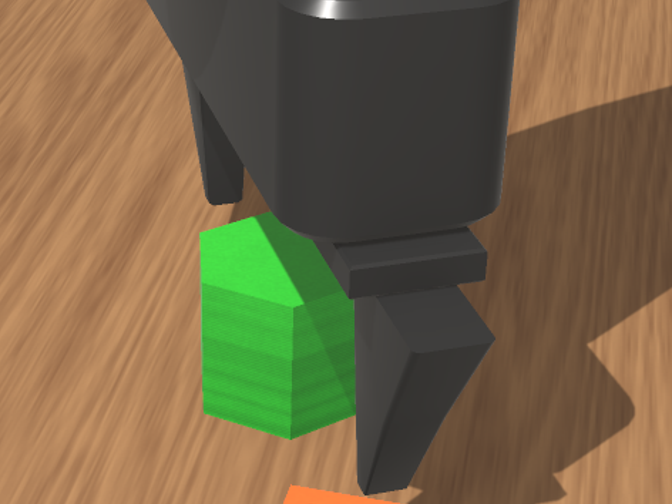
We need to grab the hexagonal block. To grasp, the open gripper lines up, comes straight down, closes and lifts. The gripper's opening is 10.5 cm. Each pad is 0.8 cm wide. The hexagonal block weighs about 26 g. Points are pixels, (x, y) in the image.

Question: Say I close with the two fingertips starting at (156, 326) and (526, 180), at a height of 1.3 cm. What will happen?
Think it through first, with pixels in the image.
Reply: Way in: clear.
The fingers overlap it by 1.7 cm from their tips.
They only catch its edge, so the first finger pushes it aside.
Answer: A finger catches its edge, and pushes it aside.
